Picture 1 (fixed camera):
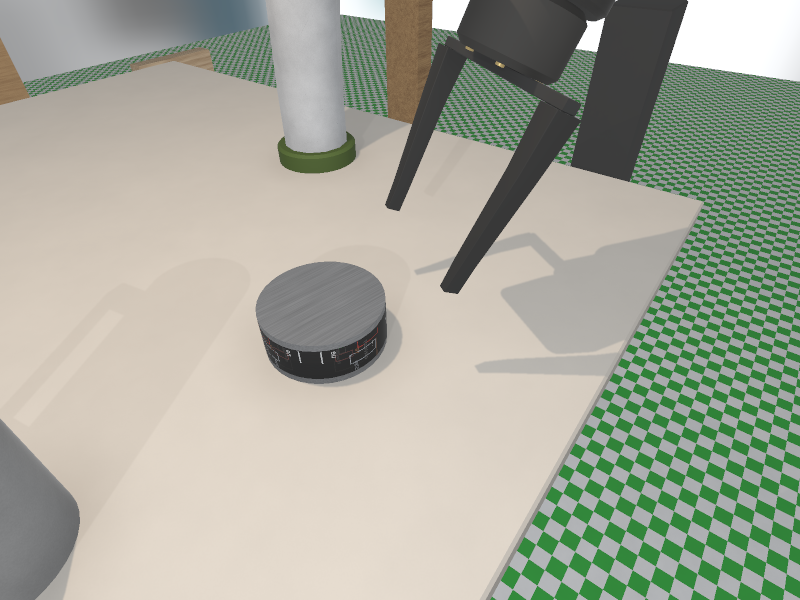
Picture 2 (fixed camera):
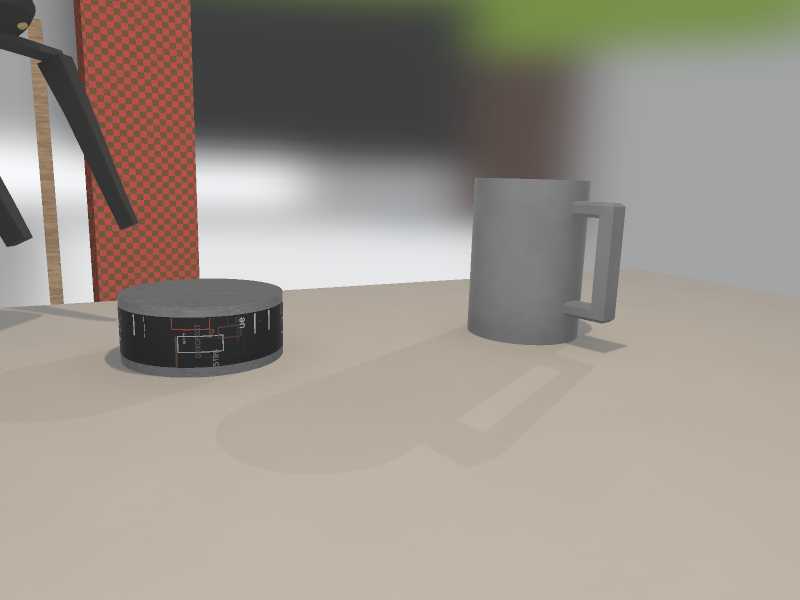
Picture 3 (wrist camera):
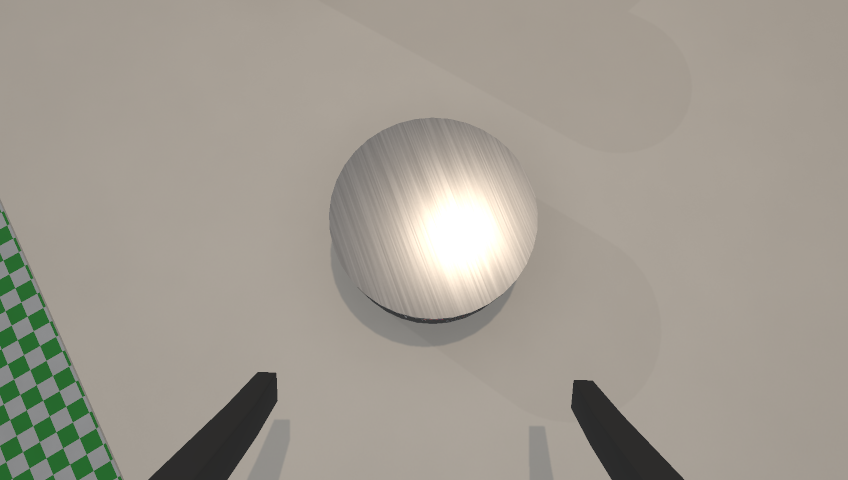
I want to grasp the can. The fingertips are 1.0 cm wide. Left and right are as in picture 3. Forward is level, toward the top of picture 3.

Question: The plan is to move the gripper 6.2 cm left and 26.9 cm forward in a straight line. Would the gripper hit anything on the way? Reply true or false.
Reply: true
